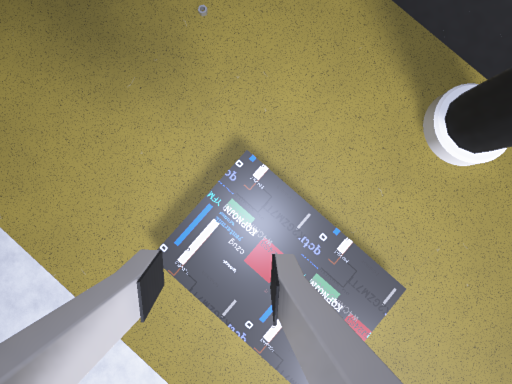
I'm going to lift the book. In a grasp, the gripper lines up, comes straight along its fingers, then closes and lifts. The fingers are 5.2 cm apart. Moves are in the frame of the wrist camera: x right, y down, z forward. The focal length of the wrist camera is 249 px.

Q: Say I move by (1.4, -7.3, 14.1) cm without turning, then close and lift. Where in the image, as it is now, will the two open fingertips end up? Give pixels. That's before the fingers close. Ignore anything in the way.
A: (226, 157) and (276, 158)

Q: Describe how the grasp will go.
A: It slips out as the fingers close.

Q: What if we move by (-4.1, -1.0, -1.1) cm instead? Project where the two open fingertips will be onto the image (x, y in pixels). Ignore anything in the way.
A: (61, 252) and (180, 255)

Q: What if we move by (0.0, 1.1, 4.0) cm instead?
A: (186, 266) and (267, 269)
